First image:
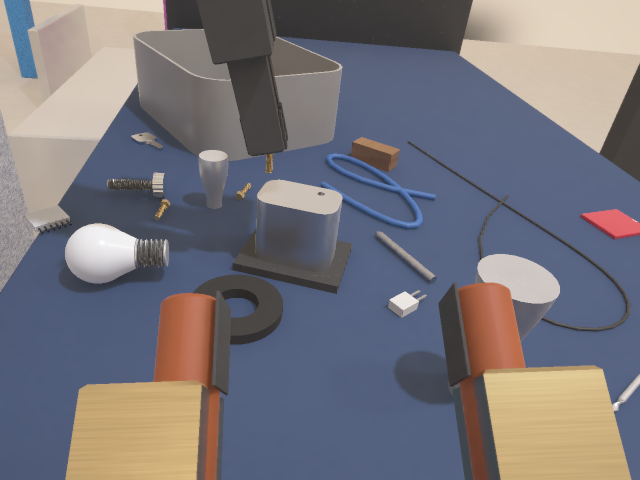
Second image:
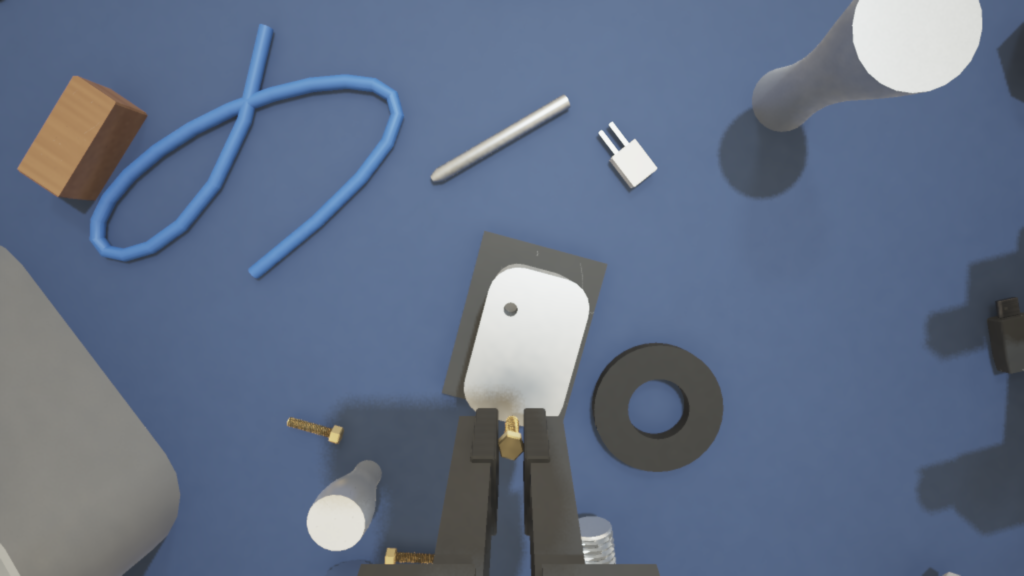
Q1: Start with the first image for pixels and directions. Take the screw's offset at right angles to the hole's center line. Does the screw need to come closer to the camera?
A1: No.

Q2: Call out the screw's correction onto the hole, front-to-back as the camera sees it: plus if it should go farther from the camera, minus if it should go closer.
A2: +1 mm

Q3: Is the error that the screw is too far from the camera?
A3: No

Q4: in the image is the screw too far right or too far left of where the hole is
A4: too far left

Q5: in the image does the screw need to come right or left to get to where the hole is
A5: right
